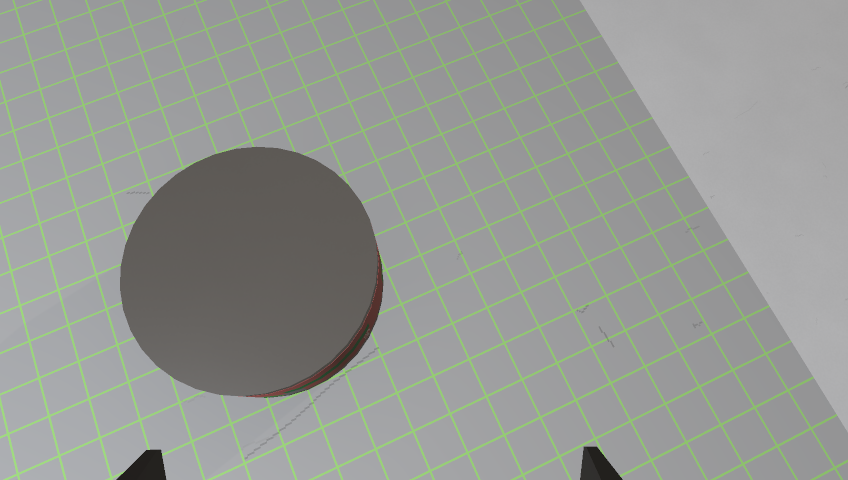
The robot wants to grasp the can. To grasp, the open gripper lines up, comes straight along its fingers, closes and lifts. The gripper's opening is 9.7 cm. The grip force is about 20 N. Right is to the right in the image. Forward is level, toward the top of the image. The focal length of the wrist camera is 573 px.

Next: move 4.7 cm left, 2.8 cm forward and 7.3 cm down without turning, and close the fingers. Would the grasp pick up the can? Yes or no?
No
